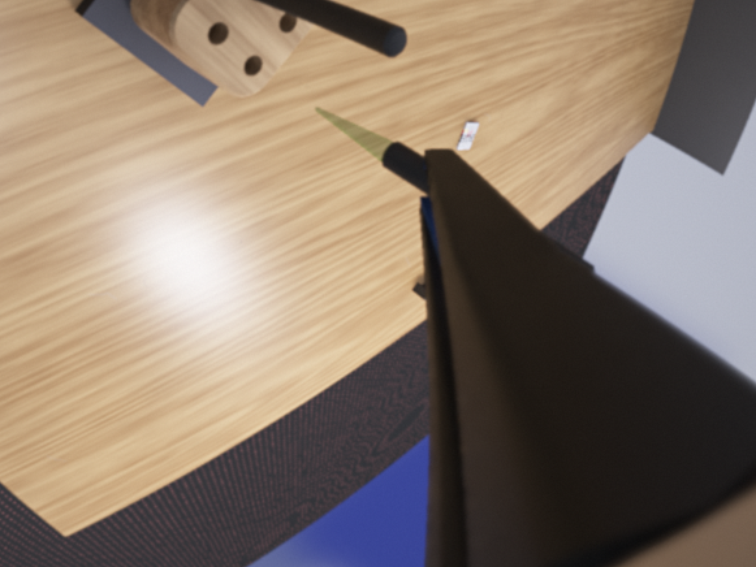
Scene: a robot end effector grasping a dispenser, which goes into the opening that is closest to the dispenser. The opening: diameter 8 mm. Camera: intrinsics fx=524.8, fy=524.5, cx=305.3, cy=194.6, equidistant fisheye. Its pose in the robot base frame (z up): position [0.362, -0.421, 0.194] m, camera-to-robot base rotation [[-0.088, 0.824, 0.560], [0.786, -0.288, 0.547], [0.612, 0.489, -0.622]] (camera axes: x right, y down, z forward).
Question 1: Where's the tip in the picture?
(316, 108)
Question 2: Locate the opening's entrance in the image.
(253, 65)
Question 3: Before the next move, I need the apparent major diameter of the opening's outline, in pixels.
23 px
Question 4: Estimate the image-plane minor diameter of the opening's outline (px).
17 px
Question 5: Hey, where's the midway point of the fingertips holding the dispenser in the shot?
(434, 178)
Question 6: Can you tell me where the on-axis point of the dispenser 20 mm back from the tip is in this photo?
(369, 140)
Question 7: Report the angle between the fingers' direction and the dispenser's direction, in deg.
50°
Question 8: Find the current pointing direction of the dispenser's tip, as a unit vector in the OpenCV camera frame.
[-0.74, -0.52, 0.43]
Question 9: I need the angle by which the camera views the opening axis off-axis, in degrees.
39°
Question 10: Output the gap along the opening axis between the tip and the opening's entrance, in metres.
0.0386 m
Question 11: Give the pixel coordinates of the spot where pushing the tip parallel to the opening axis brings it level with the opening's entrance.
(247, 67)
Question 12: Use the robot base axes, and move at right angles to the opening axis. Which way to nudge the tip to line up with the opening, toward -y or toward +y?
+y
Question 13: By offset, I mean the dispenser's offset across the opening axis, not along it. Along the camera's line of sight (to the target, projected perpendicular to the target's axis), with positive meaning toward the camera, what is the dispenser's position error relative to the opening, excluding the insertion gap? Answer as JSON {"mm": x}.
{"mm": 1.9}
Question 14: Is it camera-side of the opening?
Yes.
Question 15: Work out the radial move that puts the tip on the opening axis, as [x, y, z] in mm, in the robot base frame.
[-0.2, 2.5, 0.0]
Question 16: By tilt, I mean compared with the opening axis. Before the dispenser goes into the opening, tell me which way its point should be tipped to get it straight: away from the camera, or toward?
Away
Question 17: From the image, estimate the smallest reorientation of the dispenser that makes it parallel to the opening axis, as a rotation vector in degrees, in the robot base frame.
[11, -7, 0]
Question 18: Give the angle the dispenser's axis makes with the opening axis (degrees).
14°
